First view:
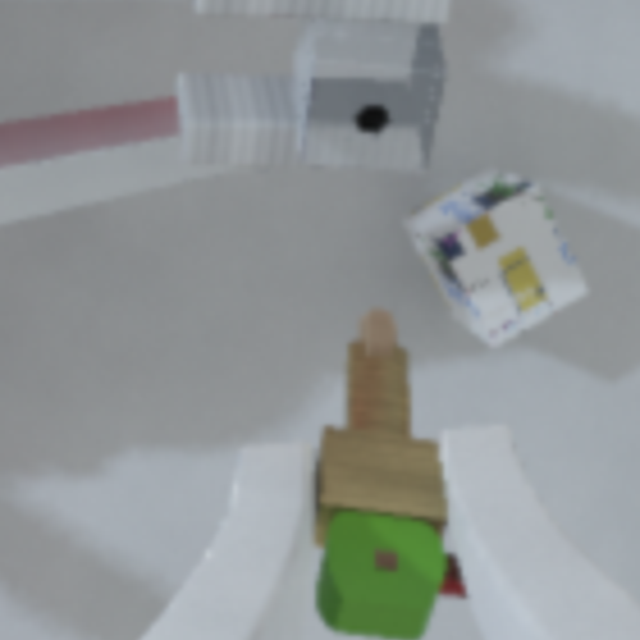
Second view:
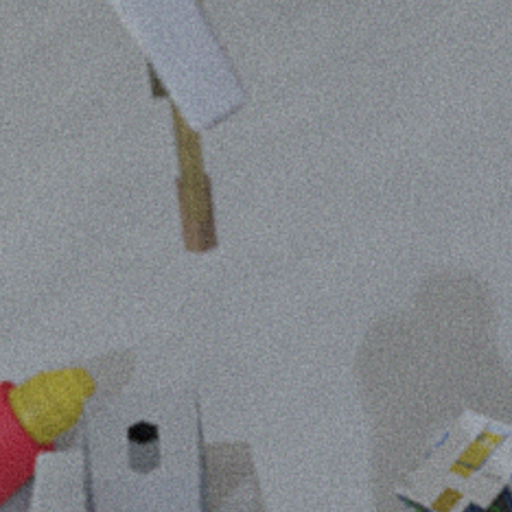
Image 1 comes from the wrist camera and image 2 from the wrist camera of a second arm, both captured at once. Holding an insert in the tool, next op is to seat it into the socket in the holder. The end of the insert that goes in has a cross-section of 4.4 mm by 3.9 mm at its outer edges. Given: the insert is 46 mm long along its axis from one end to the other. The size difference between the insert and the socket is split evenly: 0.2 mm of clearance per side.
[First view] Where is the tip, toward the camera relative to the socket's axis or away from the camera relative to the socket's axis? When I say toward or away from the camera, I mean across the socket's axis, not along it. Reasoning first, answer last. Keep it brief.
The first view: tip at (377, 322), socket at (372, 119)
The second view: tip at (200, 243), socket at (142, 432)
Let g be the gap along the axis, d the offset away from the first view's camera, and s the offset to the right in the first view
s ≈ -1.9 mm
In the first view it looks 22.7 mm out along the axis: 0.56 g + 0.83 d + 0.01 s = 22.7
In the second view it looks 8.0 mm across the axis (right is positive): 0.97 d - 0.24 s = 8.0
Solving: g = 29.0 mm, d = 7.8 mm
Final answer: Away

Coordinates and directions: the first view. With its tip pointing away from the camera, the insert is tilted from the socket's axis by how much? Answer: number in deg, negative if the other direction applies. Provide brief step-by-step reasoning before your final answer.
Tip at (377, 322)
30 mm back along its center line: (379, 503)
If it were straight, that would be at (396, 524)
The difference has a component of 20.9 px toward the camera
At about 6.72 px/mm, that's 20.9 / 6.72 = 3.1 mm
Its back end leans asin(3.1 / 30) = 6° that way, so its tip points away from the camera
Final answer: 6

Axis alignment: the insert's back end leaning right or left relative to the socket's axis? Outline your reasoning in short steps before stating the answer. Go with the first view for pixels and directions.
Tip at (377, 322)
30 mm back along its center line: (379, 503)
If it were straight, that would be at (396, 524)
The difference has a component of 14.7 px left
At about 10.2 px/mm, that's 14.7 / 10.2 = 1.4 mm
Its back end leans asin(1.4 / 30) = 3° that way, so its tip points right
Final answer: Left
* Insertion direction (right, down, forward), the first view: [0.01, -0.75, 0.67]
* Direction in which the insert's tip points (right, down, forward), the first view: [0.07, -0.68, 0.73]
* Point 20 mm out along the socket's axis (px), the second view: (134, 309)
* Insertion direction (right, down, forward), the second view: [0.02, 0.77, 0.64]
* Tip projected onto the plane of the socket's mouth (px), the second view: (203, 428)
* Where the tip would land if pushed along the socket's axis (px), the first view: (362, 171)
